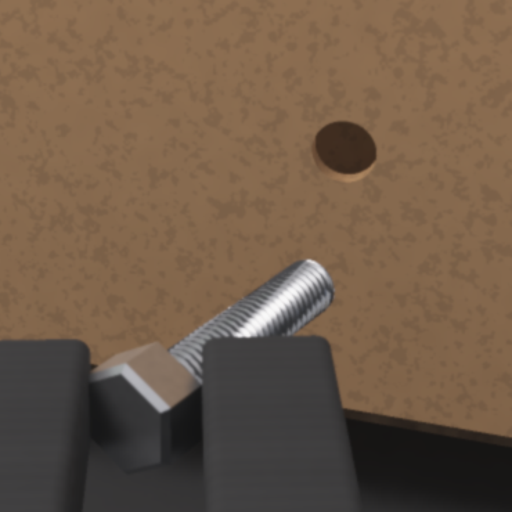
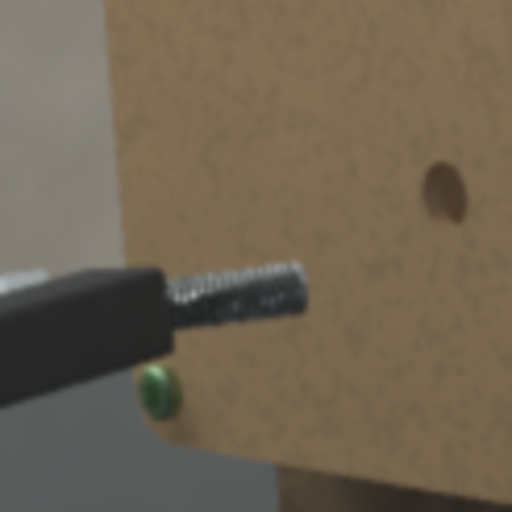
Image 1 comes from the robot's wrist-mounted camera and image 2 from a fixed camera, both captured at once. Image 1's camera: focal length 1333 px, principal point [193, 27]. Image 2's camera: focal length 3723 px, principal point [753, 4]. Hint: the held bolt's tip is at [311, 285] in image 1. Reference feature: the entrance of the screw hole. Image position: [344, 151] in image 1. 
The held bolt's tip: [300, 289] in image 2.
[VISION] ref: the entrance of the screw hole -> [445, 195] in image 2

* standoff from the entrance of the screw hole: 17 mm
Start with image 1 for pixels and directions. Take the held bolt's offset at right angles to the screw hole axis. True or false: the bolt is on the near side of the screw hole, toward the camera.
False
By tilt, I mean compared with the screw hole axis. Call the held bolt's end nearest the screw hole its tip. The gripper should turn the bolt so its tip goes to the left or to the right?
So the tip goes to the left.
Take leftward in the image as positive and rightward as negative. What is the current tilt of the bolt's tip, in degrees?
-20°
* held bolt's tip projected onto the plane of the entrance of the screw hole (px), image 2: [450, 257]
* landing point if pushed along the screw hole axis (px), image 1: [340, 206]
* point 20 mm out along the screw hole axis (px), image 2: [272, 229]
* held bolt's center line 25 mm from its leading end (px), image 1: [140, 409]
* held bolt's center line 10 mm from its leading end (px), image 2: [191, 303]
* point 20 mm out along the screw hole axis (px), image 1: [309, 236]
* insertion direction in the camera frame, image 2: [0.71, -0.11, 0.70]
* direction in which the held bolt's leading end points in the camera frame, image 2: [0.91, -0.09, 0.41]
